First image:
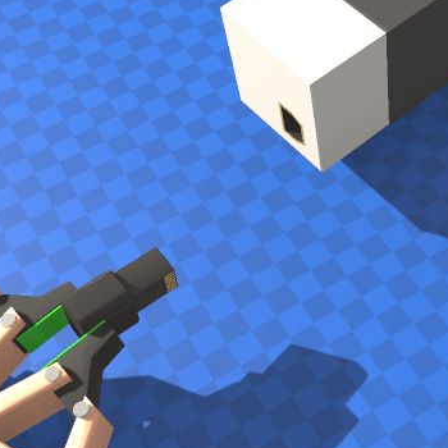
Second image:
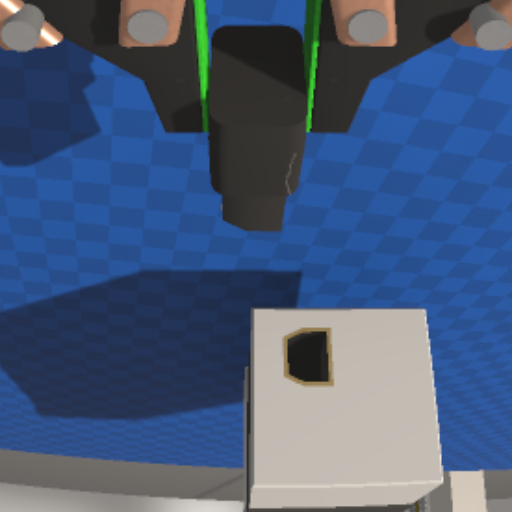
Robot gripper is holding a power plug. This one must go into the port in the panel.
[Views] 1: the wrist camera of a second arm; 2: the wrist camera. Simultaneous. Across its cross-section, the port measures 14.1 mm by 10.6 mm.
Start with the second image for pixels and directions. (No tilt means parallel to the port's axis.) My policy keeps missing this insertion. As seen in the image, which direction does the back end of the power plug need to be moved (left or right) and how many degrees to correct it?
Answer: Left, 2 degrees
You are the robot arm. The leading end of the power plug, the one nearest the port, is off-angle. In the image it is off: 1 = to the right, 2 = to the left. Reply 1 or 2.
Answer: 2
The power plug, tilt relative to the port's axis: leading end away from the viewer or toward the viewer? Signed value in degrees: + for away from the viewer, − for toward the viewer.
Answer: 5
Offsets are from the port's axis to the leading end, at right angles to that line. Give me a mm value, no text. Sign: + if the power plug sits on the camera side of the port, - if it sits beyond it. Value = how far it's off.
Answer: -1.2
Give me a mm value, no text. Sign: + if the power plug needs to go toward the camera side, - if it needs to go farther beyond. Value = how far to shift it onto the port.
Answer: 1.2
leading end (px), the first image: (167, 268)
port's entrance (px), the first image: (292, 125)
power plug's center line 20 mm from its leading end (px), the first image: (113, 303)
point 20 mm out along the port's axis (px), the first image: (247, 156)
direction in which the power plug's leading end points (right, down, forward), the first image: [0.72, -0.50, 0.49]
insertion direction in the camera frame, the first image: [0.71, -0.56, 0.42]
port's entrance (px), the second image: (308, 356)
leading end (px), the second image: (251, 197)
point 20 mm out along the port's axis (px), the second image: (315, 324)
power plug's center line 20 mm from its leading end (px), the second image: (255, 129)
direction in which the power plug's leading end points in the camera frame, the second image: [0.01, 0.40, 0.91]
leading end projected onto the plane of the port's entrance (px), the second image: (248, 344)
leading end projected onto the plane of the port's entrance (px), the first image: (321, 156)
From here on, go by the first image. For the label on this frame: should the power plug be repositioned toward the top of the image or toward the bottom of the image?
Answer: Top
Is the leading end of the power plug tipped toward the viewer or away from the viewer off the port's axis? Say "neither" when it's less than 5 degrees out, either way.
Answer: neither
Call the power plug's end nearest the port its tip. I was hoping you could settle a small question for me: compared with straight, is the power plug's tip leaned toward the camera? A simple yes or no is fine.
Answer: No
